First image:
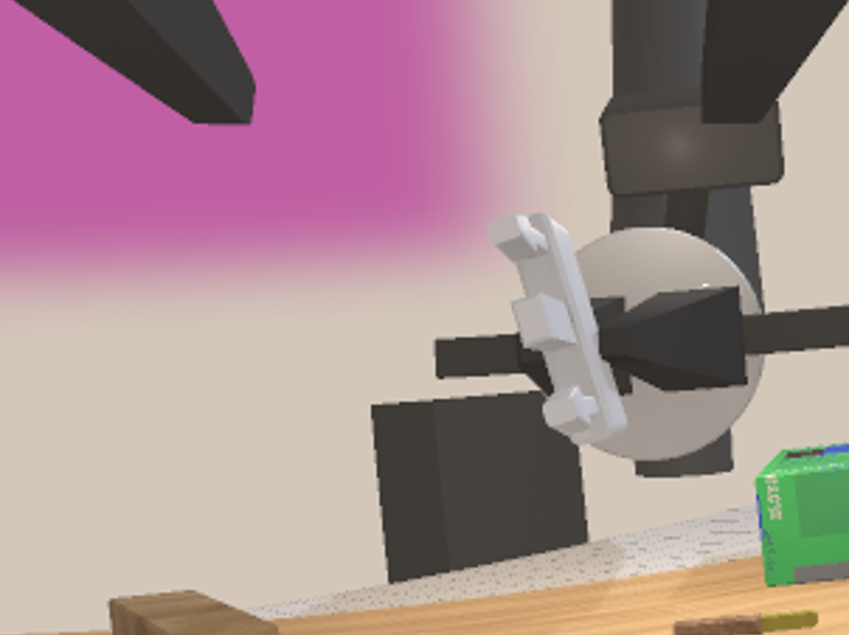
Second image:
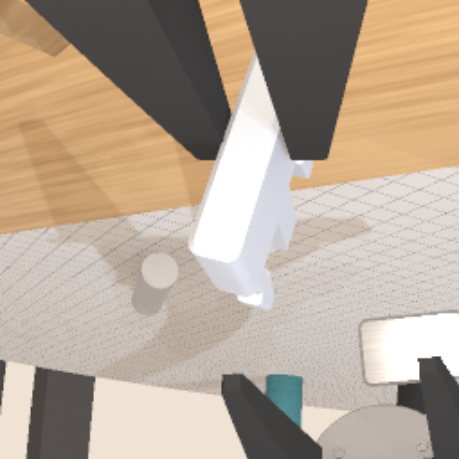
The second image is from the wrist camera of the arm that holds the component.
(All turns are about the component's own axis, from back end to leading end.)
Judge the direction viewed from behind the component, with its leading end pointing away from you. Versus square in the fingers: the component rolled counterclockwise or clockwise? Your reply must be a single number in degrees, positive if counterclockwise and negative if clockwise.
-13
